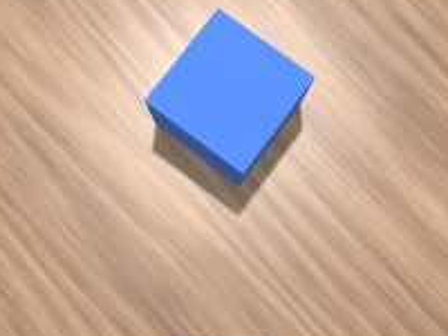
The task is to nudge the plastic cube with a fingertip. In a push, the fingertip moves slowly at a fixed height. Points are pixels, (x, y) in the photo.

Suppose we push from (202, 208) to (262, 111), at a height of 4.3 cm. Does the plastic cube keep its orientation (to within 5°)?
No
